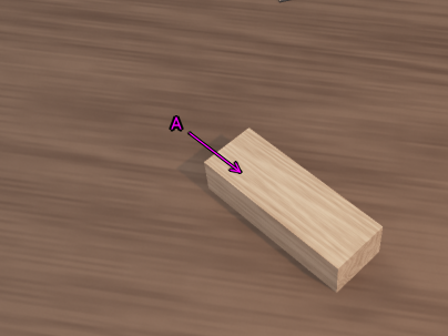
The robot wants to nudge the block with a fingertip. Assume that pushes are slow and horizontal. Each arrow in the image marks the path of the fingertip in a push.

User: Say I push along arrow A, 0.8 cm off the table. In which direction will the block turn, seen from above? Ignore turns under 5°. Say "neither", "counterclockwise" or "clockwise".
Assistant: neither
